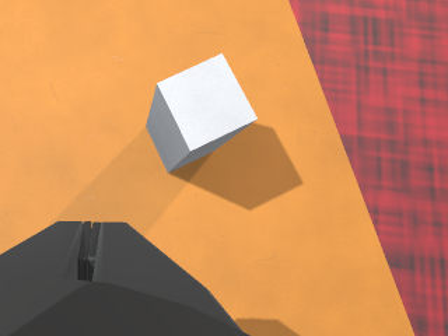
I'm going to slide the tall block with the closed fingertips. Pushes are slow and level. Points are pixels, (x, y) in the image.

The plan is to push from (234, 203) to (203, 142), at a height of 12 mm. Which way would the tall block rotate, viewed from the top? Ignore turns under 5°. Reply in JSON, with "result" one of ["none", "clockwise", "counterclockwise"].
{"result": "counterclockwise"}
